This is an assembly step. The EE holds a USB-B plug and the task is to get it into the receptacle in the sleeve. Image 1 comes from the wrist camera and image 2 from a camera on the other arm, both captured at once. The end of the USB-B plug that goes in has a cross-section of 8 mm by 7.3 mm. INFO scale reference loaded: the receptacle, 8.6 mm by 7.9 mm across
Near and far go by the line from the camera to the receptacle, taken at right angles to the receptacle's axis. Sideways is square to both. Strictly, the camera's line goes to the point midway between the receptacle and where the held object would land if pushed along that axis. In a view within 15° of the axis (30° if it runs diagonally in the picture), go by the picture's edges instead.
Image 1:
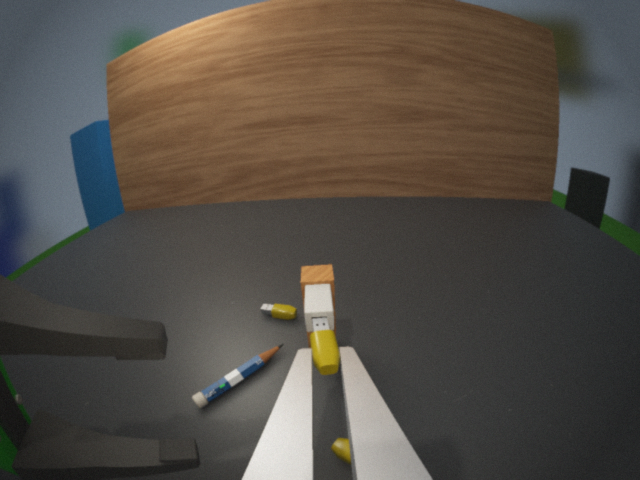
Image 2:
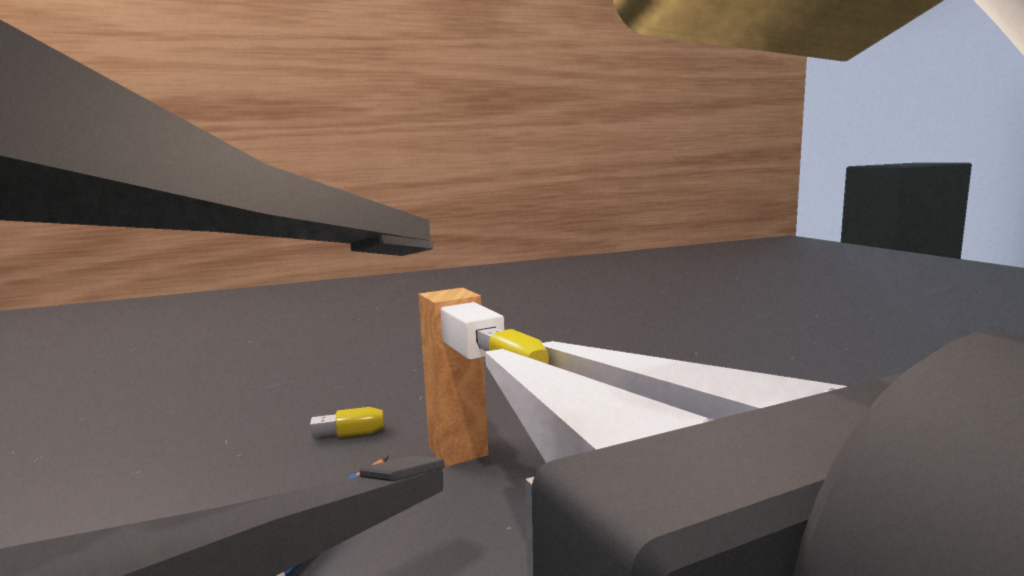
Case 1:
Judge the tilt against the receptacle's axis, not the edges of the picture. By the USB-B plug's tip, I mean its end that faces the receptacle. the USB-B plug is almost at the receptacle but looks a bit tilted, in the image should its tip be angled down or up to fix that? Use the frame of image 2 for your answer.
its tip should be angled up.
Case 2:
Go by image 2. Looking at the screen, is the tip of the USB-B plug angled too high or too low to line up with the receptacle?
Too low
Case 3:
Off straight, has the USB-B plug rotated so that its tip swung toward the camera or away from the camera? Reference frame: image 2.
Toward the camera
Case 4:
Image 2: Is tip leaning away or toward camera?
toward
